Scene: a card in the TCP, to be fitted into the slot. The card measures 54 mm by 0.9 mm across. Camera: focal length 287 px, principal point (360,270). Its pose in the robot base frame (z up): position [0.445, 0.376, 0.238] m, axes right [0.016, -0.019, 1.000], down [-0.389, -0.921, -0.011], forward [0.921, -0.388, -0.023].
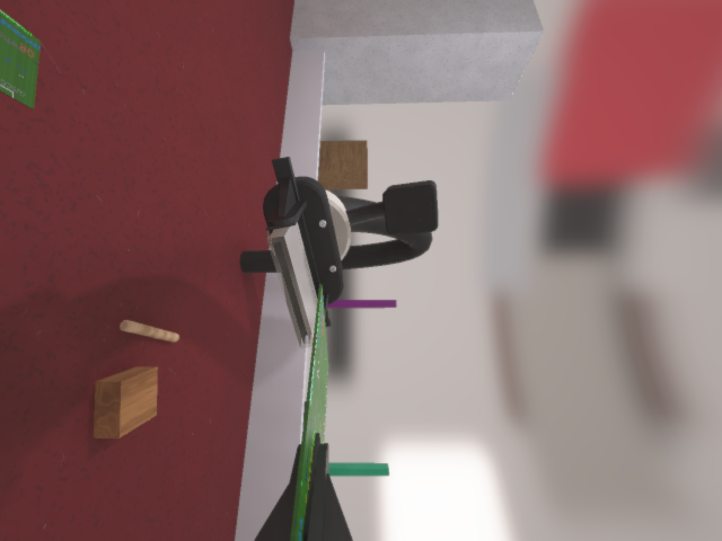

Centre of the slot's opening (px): (293,297)
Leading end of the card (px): (324,330)
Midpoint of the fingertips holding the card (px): (315,451)
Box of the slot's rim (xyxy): [273, 241, 310, 344]
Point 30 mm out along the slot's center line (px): (283,333)
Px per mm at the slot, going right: 2.1
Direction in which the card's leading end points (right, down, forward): [-0.03, -0.64, 0.77]
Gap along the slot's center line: 21 mm
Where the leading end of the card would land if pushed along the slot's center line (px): (326,305)
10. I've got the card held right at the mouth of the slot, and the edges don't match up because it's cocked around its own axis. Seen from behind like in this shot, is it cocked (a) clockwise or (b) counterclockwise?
a
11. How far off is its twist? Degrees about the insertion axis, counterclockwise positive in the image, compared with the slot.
-10
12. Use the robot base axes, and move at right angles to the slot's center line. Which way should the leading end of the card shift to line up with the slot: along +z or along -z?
-z
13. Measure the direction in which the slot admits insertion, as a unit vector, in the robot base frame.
[0.99, 0.00, -0.10]
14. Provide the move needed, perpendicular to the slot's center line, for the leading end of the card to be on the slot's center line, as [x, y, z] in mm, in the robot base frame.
[-1.6, 5.6, -15.4]
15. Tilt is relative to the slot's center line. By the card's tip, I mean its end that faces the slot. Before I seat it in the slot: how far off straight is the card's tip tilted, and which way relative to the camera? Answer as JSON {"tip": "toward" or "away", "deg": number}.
{"tip": "toward", "deg": 17}
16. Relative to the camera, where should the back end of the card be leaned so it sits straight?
Toward the camera
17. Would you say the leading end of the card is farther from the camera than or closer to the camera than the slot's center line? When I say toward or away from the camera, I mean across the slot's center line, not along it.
Farther
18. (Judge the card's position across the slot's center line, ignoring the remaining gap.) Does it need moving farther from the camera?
No.
